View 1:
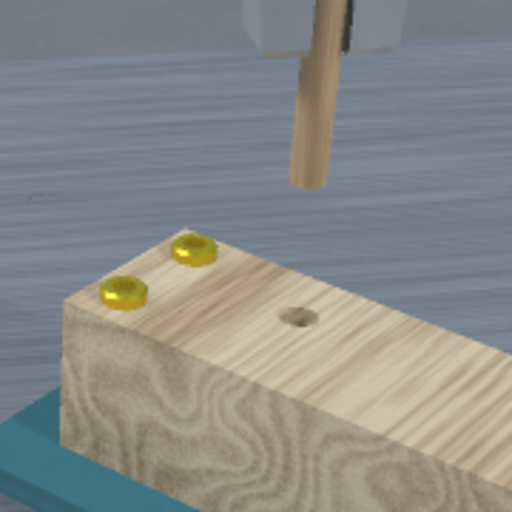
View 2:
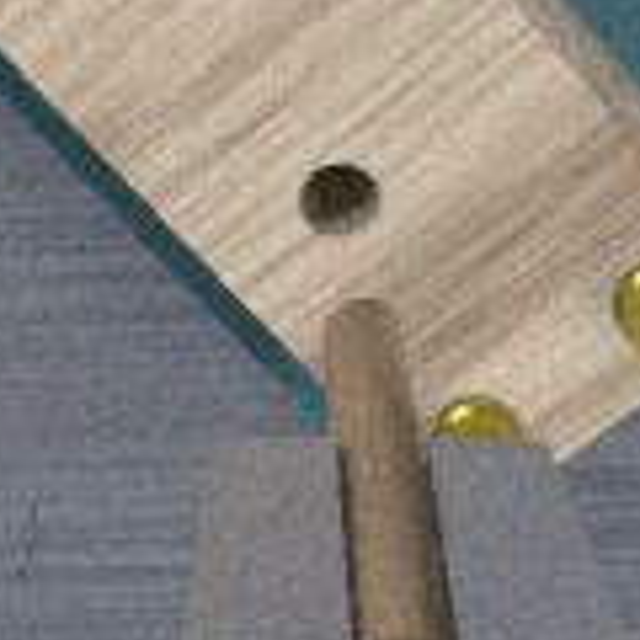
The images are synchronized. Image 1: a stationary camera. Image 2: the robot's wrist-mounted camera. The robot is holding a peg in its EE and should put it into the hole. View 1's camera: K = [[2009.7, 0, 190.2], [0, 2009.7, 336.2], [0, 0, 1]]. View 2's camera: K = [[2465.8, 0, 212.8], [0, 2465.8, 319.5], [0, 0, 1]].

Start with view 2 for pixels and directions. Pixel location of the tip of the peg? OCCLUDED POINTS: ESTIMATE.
[362, 335]
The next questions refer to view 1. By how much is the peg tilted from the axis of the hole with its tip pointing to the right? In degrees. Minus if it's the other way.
-1
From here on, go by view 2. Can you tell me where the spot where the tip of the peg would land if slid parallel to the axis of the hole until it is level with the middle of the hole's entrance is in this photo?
[347, 203]
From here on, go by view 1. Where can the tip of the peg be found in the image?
[307, 180]
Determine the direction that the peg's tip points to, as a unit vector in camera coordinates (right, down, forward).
[-0.07, 0.84, 0.53]
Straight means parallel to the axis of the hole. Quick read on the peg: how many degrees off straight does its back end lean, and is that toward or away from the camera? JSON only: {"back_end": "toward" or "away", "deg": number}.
{"back_end": "toward", "deg": 2}
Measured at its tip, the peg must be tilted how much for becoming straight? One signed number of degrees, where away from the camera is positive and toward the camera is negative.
-2°
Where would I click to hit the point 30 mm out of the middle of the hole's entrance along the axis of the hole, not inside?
[320, 100]
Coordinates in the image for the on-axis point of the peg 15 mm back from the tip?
[319, 69]
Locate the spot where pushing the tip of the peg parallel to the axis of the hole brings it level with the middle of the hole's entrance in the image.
[294, 315]
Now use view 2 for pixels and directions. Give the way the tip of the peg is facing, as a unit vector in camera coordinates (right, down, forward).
[0.01, -0.41, 0.91]
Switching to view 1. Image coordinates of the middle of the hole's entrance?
[299, 315]
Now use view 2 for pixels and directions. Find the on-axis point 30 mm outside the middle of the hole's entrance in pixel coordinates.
[361, 421]
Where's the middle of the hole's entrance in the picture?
[338, 202]
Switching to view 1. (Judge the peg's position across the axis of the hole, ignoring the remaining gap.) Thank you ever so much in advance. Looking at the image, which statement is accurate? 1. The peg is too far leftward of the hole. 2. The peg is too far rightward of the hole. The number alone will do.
1
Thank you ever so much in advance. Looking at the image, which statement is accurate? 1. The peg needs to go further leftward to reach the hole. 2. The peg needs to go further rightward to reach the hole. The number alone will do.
2
